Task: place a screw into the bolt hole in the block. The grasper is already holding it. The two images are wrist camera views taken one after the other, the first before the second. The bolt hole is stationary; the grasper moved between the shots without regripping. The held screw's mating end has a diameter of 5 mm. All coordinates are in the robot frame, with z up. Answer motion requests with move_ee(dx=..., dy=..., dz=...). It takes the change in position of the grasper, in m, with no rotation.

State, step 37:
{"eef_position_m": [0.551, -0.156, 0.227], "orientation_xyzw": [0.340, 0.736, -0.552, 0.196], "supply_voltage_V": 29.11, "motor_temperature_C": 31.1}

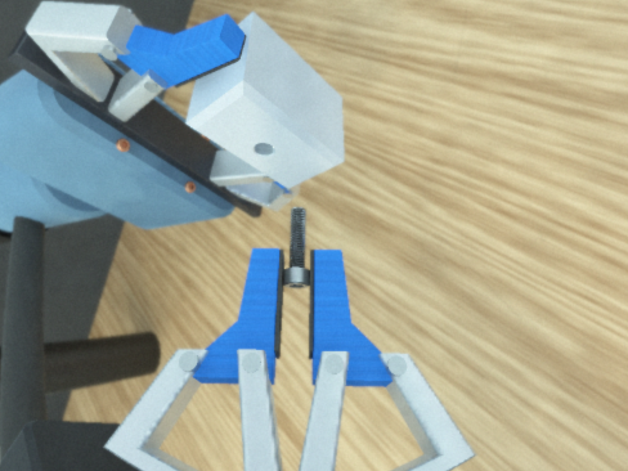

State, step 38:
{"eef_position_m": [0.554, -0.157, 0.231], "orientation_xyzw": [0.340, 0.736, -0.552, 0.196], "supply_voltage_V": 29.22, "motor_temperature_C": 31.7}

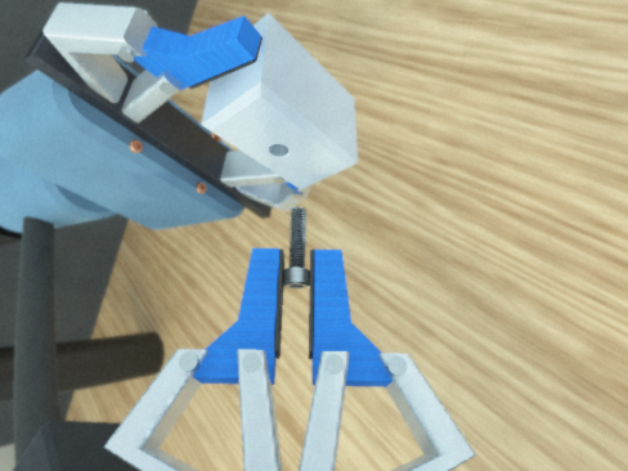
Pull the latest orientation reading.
[0.340, 0.736, -0.552, 0.196]
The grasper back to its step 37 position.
move_ee(dx=-0.003, dy=0.001, dz=-0.004)
